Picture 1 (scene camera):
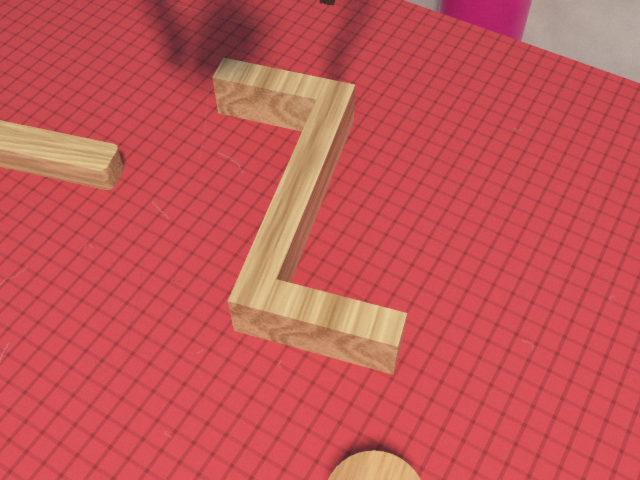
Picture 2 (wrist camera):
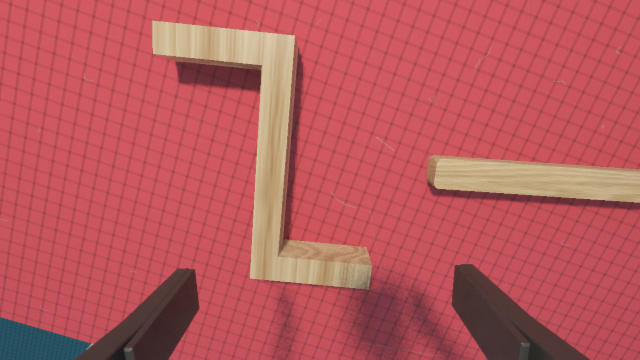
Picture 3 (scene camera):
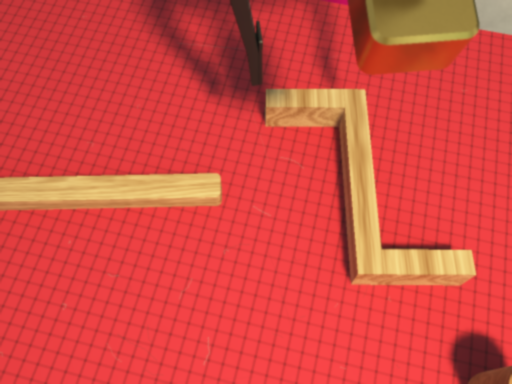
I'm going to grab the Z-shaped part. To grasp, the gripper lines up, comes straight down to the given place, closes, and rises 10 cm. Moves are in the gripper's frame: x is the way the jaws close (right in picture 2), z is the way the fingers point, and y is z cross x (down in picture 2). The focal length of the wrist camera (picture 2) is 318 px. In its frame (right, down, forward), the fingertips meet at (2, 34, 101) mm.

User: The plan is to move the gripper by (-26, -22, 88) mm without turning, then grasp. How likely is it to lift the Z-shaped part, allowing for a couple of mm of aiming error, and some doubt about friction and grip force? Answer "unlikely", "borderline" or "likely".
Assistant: unlikely
